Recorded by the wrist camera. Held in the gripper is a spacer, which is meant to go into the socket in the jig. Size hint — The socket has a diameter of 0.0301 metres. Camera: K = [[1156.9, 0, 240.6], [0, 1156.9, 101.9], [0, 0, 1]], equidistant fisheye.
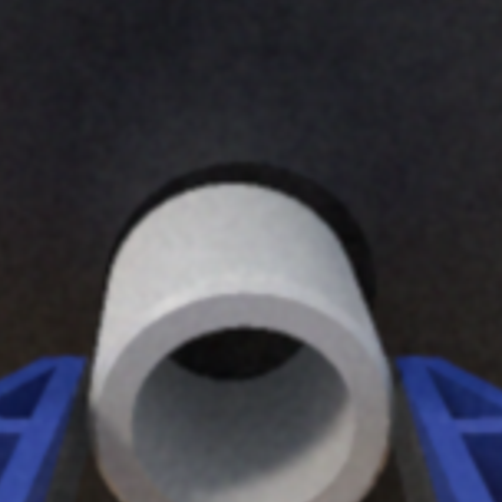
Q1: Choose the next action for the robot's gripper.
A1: It's lined up and straight, so push it straight in.
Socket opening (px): (240, 293)
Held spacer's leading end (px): (231, 302)
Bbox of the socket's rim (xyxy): [104, 162, 375, 413]
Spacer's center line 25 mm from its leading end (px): (241, 407)
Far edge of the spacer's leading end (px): (242, 410)
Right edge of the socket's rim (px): (376, 279)
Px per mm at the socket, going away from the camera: 8.4
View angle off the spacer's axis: 22°
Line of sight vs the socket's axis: 22°
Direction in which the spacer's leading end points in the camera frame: [-0.04, -0.21, 0.98]
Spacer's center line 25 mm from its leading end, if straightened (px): (240, 407)
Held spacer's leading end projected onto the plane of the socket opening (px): (230, 295)
